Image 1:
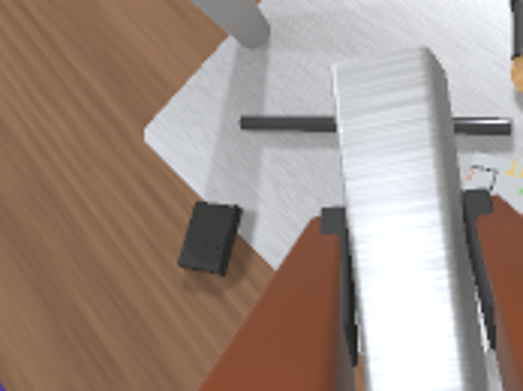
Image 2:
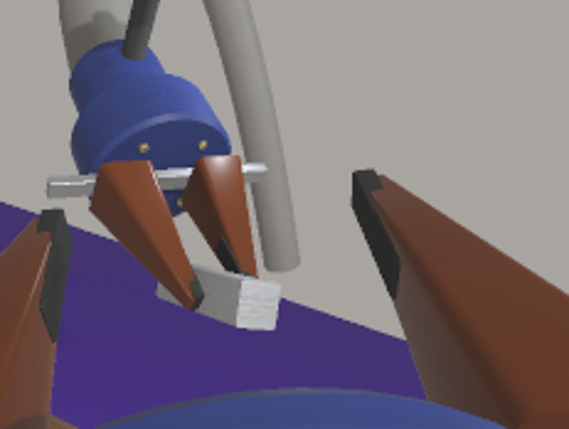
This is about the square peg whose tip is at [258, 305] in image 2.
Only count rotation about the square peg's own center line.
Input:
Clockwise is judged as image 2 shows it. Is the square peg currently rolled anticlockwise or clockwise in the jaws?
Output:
Clockwise
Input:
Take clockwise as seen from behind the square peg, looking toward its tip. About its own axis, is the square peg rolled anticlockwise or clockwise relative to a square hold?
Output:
Anticlockwise
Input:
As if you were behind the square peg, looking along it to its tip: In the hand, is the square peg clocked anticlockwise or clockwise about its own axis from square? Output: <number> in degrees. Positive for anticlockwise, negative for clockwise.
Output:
14
